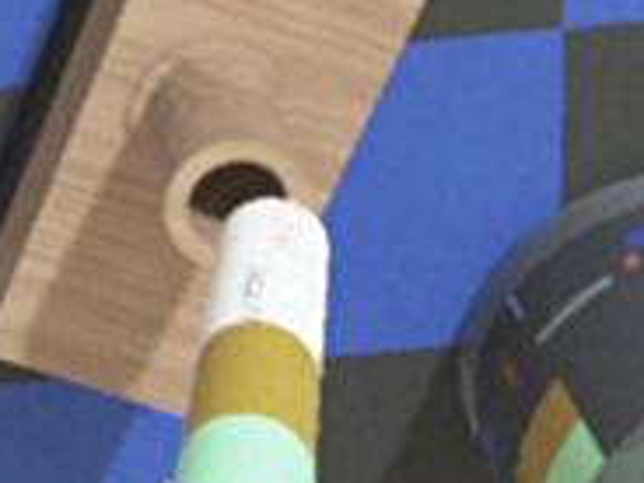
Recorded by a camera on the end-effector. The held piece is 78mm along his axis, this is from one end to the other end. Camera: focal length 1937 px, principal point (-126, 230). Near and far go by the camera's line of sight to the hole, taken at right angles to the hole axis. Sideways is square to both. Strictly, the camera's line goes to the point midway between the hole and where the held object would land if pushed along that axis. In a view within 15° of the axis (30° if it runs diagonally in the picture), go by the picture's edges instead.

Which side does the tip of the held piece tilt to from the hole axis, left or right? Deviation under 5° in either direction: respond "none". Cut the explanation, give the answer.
Right
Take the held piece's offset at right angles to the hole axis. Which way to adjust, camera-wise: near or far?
Far.
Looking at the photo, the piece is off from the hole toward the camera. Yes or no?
Yes
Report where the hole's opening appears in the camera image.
(237, 207)
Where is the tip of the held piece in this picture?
(271, 248)
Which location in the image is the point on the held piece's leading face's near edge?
(257, 201)
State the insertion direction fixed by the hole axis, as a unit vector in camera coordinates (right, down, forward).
[0.05, -0.42, 0.91]
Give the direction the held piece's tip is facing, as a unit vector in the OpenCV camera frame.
[0.23, -0.42, 0.88]
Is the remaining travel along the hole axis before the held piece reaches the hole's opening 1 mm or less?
No
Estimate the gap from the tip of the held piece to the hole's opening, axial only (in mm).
18.0 mm
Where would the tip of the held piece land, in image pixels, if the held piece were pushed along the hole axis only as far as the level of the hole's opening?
(250, 183)
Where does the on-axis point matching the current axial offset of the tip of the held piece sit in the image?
(257, 273)
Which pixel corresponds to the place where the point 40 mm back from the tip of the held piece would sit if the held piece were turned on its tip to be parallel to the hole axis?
(332, 436)
